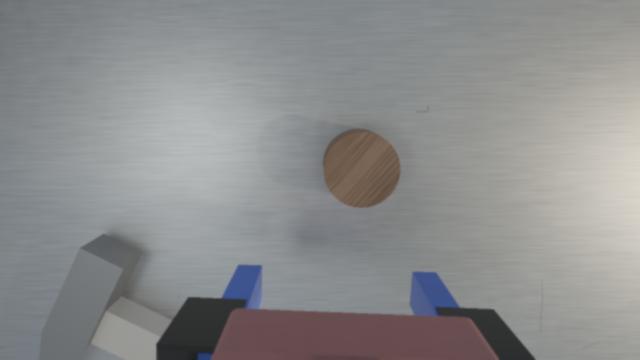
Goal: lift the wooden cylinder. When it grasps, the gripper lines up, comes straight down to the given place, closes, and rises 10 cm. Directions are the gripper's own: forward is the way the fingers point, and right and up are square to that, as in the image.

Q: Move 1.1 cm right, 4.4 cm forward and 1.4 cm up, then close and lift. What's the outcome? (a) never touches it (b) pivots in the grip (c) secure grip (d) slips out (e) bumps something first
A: a
